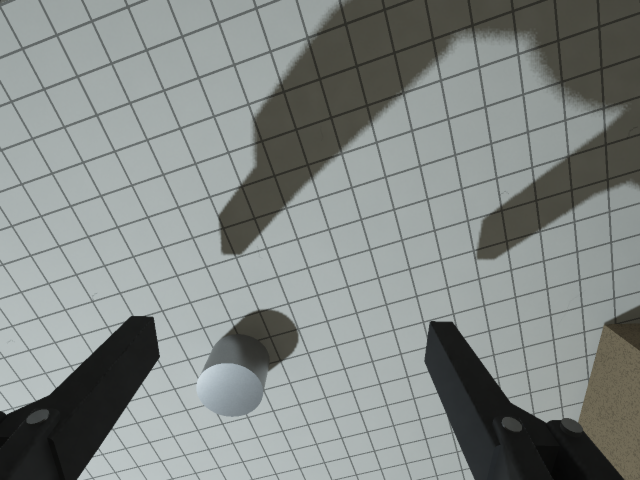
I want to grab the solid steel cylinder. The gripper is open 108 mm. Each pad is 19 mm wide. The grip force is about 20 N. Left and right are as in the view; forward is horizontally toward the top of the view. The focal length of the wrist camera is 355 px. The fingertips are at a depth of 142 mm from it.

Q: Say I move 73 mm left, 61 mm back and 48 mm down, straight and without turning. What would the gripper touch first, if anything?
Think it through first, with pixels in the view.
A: Path of the gripper's tip: (292, 339) to (176, 379)
Height above the table: 42 mm to -6 mm
After 93 mm, a finger hits the table at (282, 364).
Answer: The table

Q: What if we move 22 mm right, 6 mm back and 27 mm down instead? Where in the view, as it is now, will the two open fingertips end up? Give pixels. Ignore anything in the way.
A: (229, 314) and (455, 318)

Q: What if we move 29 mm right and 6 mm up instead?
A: (226, 347) and (507, 351)

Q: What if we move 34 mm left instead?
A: (73, 337) and (343, 342)
